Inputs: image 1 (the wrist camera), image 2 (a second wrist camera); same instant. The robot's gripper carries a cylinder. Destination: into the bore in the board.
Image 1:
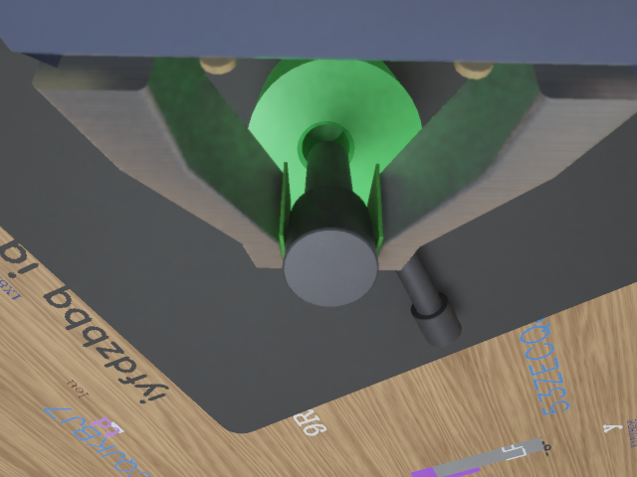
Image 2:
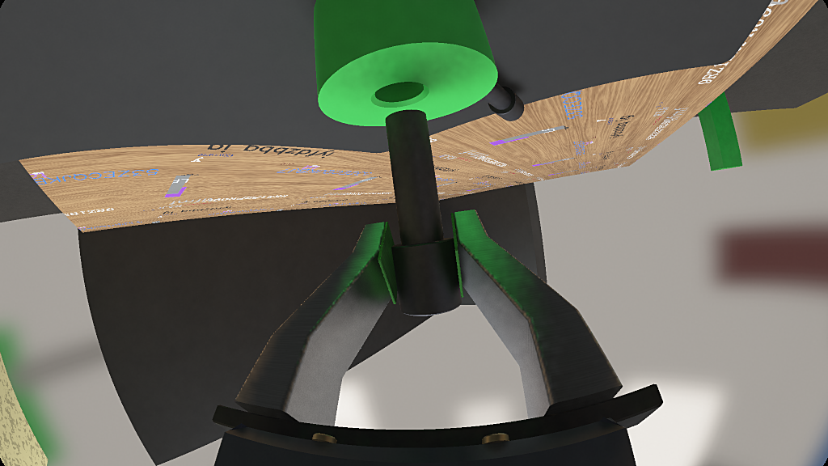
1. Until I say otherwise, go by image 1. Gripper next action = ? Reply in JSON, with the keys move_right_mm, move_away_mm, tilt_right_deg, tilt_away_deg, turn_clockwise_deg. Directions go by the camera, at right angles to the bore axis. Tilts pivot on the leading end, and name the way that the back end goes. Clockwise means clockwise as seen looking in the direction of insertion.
{"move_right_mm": -0.4, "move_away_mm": -1.1, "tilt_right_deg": 2, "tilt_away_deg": 1, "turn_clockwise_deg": 0}
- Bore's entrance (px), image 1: (325,149)
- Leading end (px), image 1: (328,160)
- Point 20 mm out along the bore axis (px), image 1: (327,167)
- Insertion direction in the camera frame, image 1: [-0.02, -0.52, 0.86]
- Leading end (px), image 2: (405,117)
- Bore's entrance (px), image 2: (400,95)
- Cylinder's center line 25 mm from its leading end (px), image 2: (413,176)
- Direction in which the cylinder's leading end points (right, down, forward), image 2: [-0.13, -0.99, -0.02]
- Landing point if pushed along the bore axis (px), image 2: (401,96)
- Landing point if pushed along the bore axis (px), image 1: (327,152)
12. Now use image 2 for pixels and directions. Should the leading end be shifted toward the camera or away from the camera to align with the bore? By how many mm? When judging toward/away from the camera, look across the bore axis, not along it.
1.0 mm toward
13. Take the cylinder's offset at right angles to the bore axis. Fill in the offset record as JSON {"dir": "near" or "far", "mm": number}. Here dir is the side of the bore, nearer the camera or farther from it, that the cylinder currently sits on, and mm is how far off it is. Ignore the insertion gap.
{"dir": "far", "mm": 1.0}
